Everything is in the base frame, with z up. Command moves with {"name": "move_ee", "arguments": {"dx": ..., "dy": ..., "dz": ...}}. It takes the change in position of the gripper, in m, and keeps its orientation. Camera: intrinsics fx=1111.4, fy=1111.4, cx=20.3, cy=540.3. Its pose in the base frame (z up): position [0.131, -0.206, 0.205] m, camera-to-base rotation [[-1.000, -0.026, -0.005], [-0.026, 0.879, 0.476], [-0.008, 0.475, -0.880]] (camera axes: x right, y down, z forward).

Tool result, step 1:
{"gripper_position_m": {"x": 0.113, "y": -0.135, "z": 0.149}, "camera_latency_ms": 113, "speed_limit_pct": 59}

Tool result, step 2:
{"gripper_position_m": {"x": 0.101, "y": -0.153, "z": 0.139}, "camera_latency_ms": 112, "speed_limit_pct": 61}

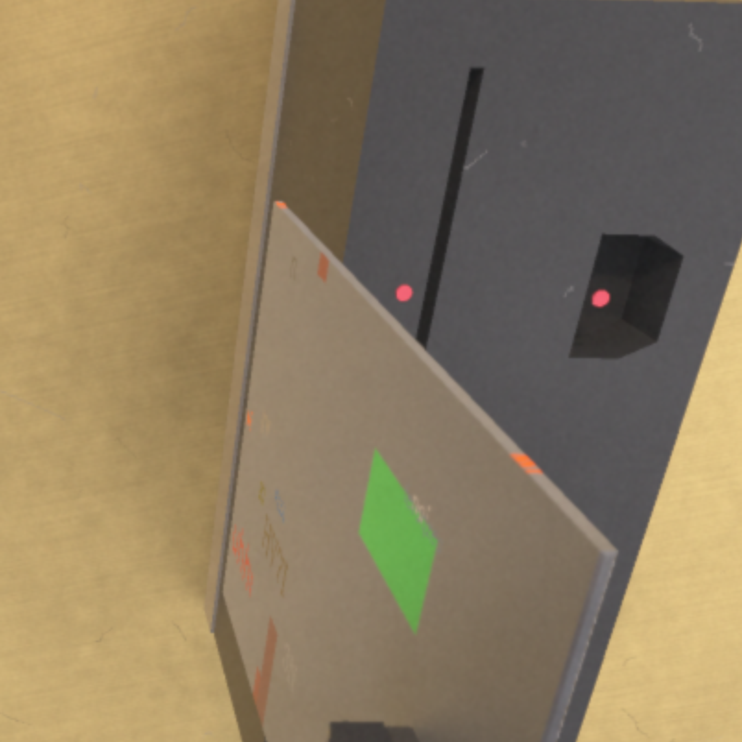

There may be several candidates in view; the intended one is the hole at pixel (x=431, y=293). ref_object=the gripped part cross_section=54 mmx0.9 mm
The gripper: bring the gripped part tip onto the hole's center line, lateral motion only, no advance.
{"name": "move_ee", "arguments": {"dx": -0.024, "dy": -0.014, "dz": 0.000}}
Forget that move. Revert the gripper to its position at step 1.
{"name": "move_ee", "arguments": {"dx": 0.012, "dy": 0.018, "dz": 0.010}}
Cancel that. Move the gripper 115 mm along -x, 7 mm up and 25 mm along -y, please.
{"name": "move_ee", "arguments": {"dx": -0.115, "dy": -0.025, "dz": 0.007}}
